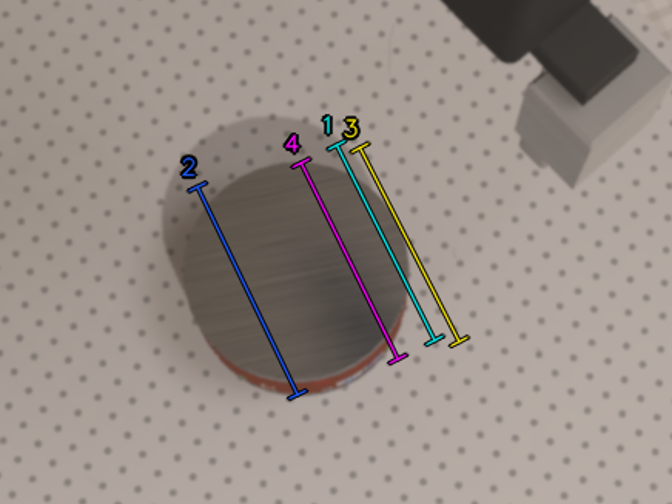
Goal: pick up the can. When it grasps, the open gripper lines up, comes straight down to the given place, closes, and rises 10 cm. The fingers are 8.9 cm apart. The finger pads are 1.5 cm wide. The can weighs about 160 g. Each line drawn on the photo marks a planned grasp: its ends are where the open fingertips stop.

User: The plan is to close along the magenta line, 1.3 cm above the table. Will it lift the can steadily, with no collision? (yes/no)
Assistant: yes
